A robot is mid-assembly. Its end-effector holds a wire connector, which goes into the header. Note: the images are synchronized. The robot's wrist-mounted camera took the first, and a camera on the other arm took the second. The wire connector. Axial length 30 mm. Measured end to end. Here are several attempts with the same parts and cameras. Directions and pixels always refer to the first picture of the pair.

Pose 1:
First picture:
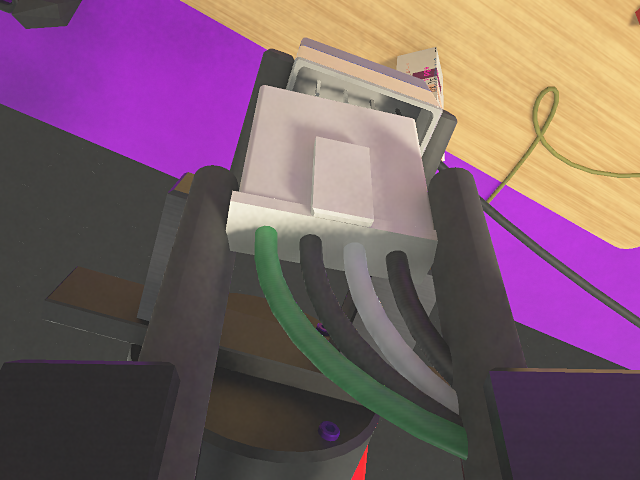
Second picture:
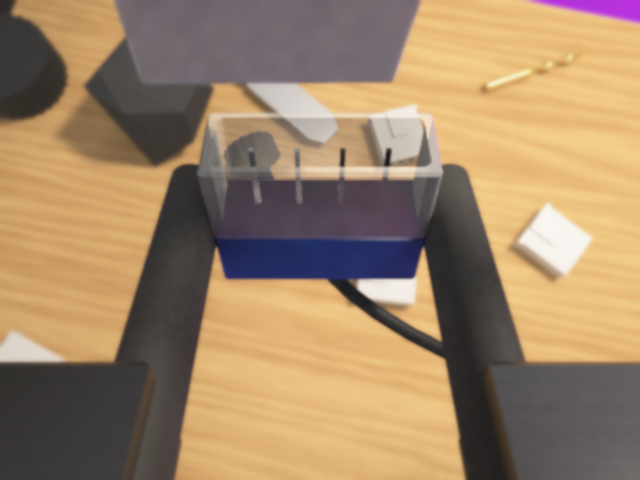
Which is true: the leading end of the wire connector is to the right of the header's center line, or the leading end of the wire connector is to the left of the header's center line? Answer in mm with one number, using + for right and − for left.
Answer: -5
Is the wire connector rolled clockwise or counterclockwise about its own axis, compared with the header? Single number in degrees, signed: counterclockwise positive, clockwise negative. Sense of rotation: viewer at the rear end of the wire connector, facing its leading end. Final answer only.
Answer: 5
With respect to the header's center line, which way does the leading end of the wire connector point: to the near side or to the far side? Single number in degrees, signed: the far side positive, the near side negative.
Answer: -16
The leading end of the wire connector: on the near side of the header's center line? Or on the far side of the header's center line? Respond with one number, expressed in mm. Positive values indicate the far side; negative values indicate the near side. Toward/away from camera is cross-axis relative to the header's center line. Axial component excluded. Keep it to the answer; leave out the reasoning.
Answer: -2
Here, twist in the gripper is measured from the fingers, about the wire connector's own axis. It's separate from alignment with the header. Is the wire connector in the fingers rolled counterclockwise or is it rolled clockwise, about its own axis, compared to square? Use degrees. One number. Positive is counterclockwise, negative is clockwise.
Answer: -14

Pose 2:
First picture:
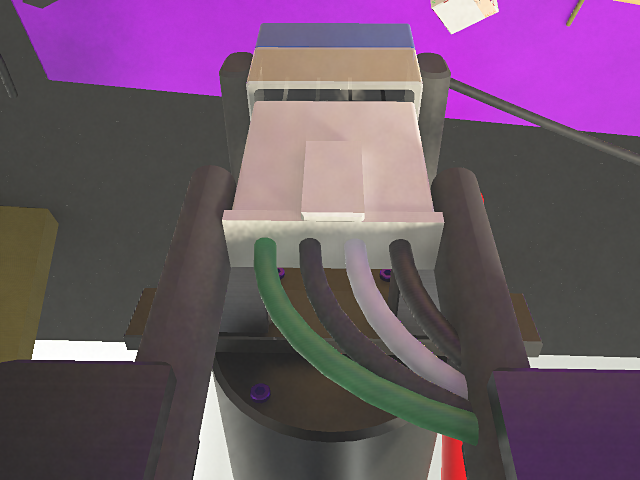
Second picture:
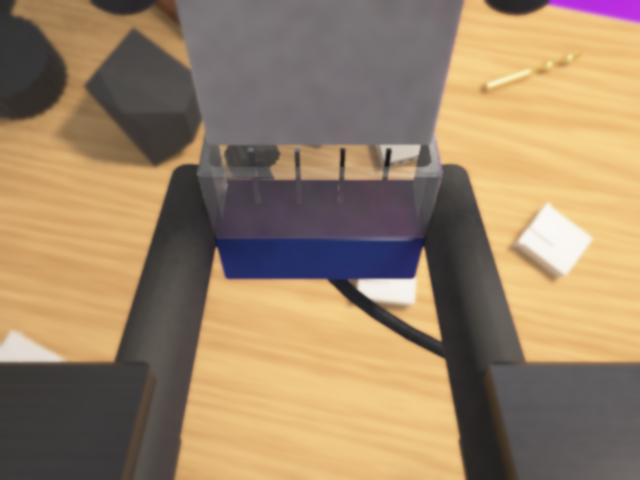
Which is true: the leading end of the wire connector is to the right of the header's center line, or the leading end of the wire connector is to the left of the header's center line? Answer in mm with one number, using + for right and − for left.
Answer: 0
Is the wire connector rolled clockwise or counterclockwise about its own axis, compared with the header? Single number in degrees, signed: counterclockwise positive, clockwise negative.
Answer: 0
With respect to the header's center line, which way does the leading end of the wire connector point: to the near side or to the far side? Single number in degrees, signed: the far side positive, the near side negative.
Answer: 0
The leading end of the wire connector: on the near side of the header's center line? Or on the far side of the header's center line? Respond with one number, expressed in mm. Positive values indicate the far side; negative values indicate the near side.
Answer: 0
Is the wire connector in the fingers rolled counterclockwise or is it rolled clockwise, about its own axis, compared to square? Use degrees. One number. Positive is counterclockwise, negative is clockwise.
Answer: 0

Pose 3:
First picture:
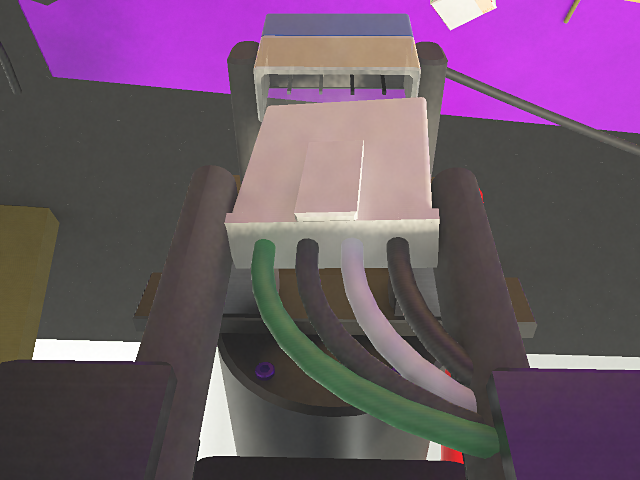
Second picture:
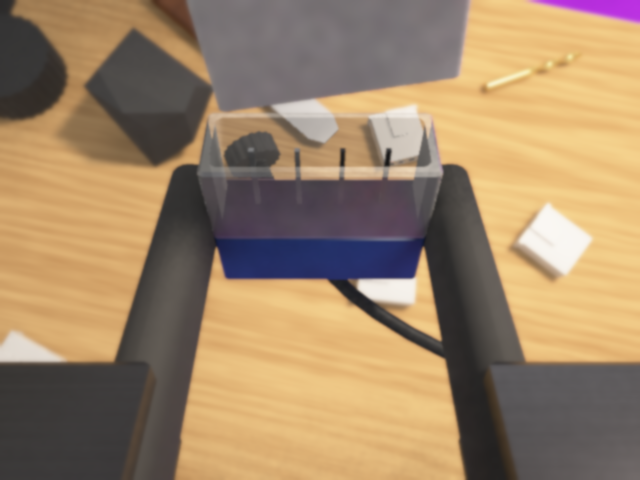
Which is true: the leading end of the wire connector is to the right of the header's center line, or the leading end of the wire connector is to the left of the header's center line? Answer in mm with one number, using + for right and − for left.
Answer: 2
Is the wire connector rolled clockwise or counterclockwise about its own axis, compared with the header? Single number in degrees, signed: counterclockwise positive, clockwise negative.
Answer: 7
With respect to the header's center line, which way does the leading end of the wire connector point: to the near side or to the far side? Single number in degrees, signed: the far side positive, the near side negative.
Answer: 0
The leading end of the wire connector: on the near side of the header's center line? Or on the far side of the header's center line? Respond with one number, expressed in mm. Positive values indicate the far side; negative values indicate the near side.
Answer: -1
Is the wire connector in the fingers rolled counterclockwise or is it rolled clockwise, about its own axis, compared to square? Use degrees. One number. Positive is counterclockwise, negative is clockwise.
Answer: 7
